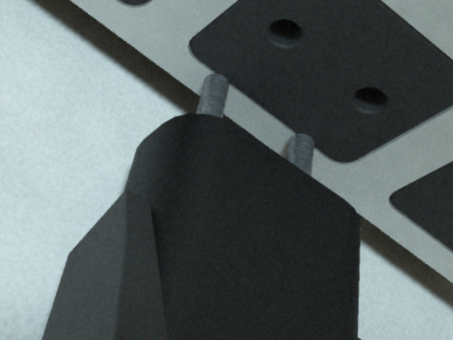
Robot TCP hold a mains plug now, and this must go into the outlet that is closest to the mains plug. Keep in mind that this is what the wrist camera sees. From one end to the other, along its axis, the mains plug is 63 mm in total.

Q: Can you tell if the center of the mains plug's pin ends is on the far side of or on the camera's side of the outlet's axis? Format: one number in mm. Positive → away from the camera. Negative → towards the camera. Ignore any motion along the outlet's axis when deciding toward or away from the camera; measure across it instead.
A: 11.7
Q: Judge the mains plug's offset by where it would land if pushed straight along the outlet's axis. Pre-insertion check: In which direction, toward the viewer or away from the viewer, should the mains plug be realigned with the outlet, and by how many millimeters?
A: Toward the viewer, 11.7 mm
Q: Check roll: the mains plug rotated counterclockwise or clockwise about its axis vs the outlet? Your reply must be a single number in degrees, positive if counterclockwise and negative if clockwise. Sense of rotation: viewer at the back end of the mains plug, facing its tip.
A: 2
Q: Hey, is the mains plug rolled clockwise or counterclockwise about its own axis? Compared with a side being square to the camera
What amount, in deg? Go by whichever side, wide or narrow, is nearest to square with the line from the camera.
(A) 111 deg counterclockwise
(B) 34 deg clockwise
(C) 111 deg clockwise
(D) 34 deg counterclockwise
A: B
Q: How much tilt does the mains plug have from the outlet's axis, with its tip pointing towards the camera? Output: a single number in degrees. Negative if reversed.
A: 0
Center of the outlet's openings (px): (328, 67)
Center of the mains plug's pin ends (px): (259, 111)
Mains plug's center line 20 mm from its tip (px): (245, 201)
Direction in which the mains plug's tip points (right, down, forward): [0.23, -0.61, 0.76]
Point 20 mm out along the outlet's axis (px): (321, 160)
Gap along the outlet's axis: 0.1 mm
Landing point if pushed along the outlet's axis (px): (260, 110)
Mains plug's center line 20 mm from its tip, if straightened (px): (245, 201)
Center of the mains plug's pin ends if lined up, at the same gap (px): (327, 68)
